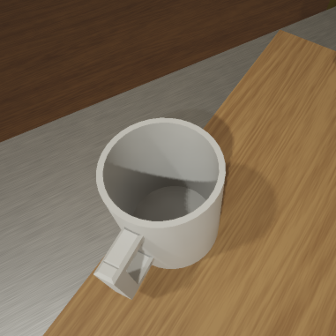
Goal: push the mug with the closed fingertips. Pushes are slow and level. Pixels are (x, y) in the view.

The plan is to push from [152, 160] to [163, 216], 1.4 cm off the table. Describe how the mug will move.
It slides along with almost no turn.
